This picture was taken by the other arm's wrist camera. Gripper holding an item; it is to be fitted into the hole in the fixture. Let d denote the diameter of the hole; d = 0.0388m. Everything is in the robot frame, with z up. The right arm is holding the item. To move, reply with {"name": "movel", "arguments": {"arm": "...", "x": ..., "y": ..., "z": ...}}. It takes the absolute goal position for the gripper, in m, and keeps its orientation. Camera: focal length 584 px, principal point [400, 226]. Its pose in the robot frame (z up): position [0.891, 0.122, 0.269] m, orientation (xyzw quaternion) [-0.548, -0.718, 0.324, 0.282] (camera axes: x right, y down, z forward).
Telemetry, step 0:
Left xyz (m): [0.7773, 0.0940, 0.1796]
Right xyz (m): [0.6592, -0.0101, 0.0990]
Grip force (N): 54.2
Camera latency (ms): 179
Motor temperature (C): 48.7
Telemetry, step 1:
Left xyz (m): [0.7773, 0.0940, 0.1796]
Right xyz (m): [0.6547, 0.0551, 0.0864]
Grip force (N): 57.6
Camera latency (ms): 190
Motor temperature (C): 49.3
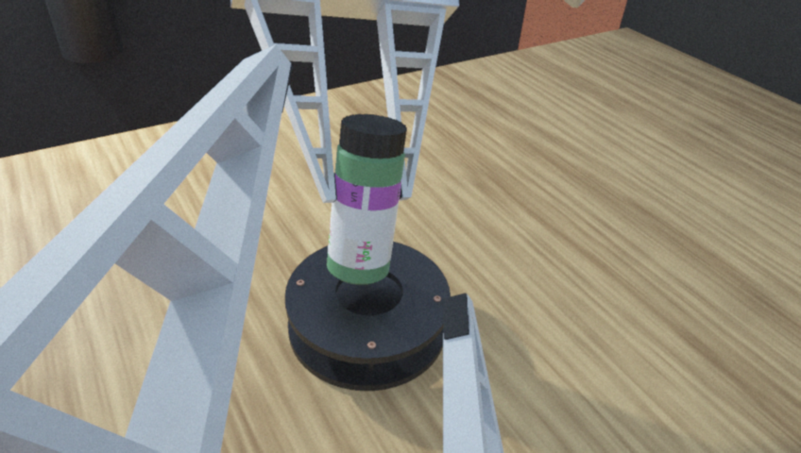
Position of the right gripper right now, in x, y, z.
[0.6547, 0.0551, 0.0864]
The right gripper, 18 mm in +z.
{"name": "movel", "arguments": {"arm": "right", "x": 0.6547, "y": 0.0551, "z": 0.1044}}
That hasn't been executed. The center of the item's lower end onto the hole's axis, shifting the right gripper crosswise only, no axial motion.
{"name": "movel", "arguments": {"arm": "right", "x": 0.6556, "y": 0.0624, "z": 0.0864}}
